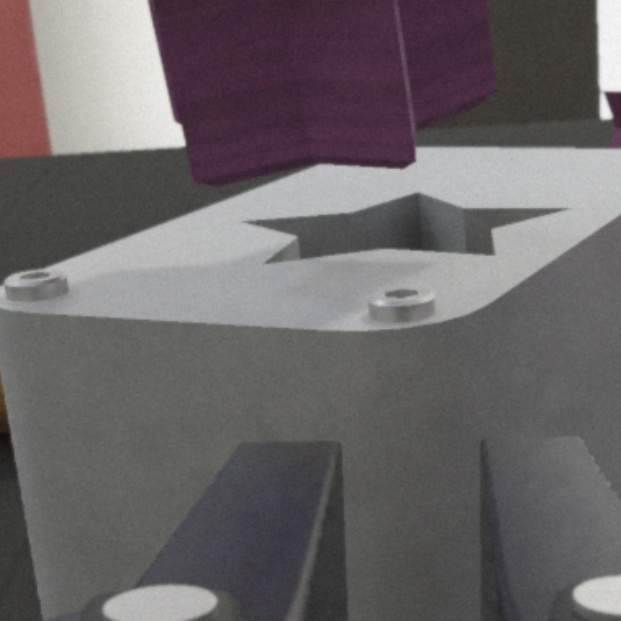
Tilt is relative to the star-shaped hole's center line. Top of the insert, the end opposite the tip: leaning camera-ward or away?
Camera-ward

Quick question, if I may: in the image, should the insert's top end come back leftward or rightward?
It should come back 4° rightward.

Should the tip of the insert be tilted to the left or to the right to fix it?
The tip should be tilted to the left.

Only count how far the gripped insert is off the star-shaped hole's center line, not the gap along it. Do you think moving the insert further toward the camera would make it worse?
Yes

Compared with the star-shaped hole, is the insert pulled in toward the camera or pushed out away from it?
Pulled in

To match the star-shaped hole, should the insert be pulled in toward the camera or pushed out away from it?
Pushed out

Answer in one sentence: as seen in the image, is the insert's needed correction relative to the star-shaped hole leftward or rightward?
Its needed correction is rightward.

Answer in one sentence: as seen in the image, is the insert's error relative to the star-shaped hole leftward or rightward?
Its error is leftward.

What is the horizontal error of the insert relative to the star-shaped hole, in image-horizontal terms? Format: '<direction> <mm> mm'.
left 5.7 mm
